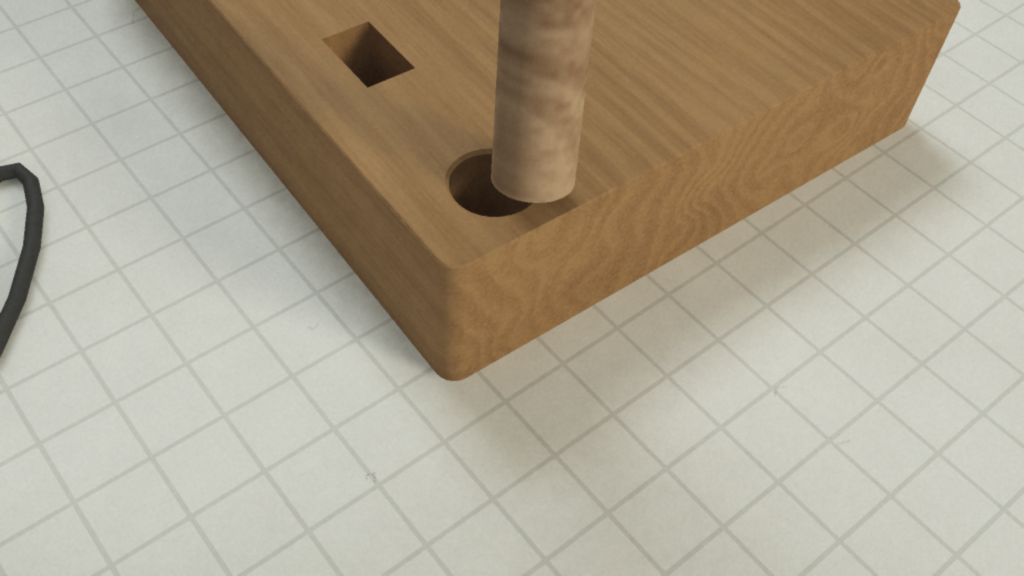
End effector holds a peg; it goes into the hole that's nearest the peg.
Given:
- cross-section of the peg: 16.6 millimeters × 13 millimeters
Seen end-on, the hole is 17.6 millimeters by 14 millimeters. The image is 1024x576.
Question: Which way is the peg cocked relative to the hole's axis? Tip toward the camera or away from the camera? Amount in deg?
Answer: Toward, 11°
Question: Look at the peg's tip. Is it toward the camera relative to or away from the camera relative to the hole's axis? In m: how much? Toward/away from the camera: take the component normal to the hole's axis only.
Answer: Toward, 0.0005 m
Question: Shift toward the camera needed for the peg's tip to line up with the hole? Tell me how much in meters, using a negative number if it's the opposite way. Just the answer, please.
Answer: -0.0005
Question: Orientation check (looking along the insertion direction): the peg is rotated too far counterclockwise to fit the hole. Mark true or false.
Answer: True
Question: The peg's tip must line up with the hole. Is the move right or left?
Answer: Left
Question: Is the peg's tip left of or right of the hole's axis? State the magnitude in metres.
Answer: Right, 0.0079 m
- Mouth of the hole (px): (492, 181)
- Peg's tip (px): (533, 178)
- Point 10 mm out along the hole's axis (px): (495, 144)
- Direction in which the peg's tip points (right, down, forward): [-0.06, 0.77, 0.64]
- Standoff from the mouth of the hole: 0.0023 m
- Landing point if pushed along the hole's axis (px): (532, 186)
